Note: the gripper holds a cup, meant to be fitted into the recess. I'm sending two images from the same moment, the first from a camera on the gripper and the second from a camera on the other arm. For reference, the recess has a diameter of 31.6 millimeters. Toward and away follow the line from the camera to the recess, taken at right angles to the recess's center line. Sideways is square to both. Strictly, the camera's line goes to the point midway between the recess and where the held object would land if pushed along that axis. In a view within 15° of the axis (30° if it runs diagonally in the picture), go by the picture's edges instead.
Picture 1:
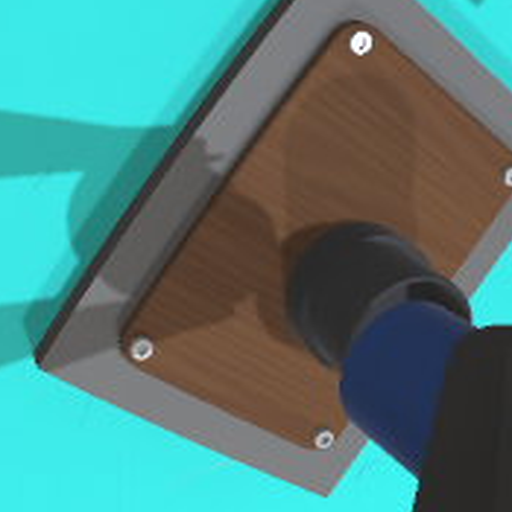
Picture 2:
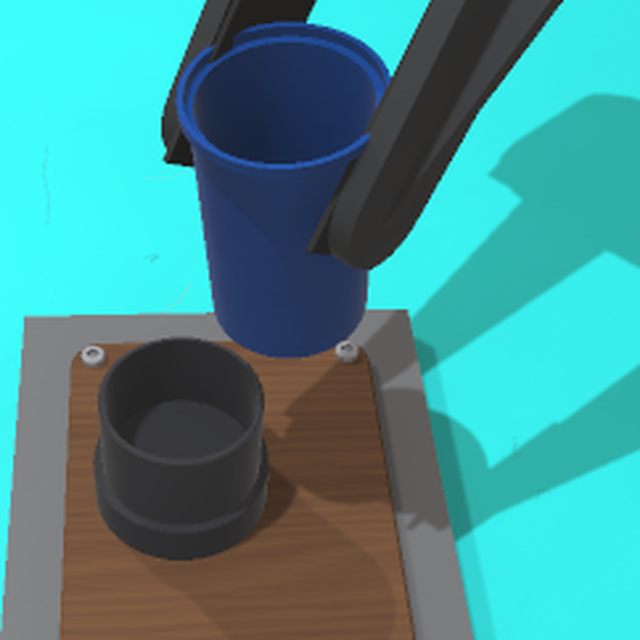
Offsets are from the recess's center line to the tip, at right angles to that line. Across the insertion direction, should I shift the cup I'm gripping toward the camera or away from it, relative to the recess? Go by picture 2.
I should shift it toward the camera.
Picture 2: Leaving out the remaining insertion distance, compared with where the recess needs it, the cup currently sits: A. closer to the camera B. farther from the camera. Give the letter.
B
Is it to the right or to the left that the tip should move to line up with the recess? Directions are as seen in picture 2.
Left
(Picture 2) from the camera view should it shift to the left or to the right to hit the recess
to the left
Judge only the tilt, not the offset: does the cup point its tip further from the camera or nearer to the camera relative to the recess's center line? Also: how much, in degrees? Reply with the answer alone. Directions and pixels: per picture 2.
Further, 5°
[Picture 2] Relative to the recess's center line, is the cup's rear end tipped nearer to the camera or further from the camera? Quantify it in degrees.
Nearer, 5°
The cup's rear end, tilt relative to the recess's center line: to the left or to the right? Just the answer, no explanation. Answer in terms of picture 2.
Left
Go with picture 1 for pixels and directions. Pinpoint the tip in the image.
(401, 368)
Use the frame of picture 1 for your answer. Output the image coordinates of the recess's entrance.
(412, 343)
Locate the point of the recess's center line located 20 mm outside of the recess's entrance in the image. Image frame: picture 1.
(458, 382)
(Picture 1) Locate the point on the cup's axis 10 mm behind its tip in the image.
(432, 390)
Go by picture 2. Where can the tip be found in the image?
(289, 297)
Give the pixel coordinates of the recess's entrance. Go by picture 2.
(181, 397)
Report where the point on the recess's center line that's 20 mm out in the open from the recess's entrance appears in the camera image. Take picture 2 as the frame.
(181, 330)
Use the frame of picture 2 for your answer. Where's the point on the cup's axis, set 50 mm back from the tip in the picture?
(284, 93)
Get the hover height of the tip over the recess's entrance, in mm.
25.8 mm
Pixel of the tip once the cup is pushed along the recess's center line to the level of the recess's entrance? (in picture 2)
(281, 385)
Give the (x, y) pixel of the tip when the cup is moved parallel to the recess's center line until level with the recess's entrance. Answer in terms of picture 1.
(344, 315)
